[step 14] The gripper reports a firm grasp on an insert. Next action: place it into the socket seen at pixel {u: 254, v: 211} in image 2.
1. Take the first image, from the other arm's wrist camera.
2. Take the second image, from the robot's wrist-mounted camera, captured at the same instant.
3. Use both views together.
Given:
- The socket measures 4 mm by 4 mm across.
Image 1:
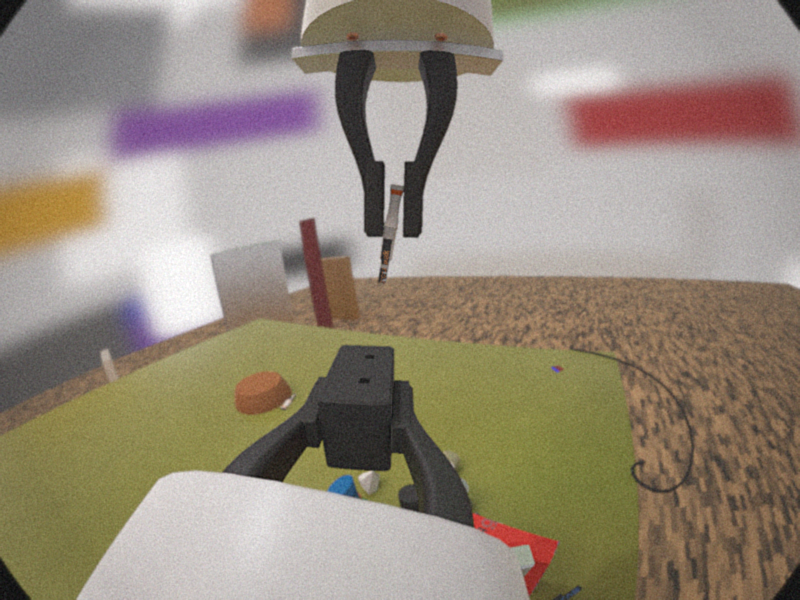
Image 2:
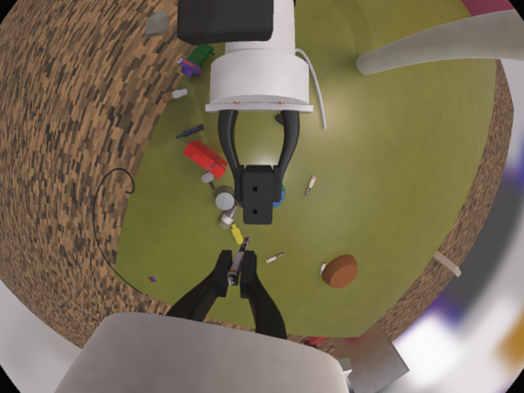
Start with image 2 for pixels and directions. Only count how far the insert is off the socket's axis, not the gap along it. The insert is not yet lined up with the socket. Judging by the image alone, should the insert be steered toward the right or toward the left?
Toward the right
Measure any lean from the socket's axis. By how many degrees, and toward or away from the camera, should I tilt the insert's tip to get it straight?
5 degrees, away from the camera.
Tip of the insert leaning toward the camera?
Yes
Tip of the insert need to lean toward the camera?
No
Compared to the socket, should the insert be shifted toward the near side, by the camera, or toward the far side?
Toward the near side, 9 mm.
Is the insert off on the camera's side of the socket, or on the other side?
the other side
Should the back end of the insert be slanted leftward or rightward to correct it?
It should be slanted rightward.
